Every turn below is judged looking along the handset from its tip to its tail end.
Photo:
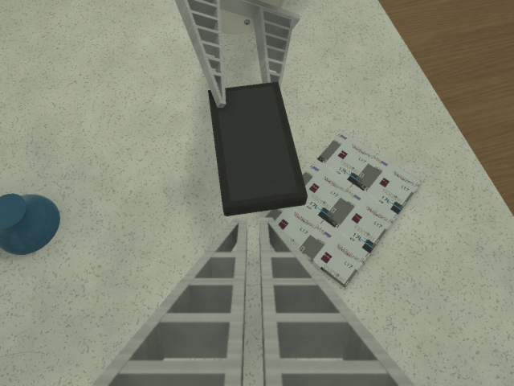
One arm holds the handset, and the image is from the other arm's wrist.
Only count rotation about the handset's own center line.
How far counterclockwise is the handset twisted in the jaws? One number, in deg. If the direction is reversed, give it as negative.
26

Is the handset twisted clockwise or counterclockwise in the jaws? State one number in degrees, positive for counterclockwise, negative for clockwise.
26
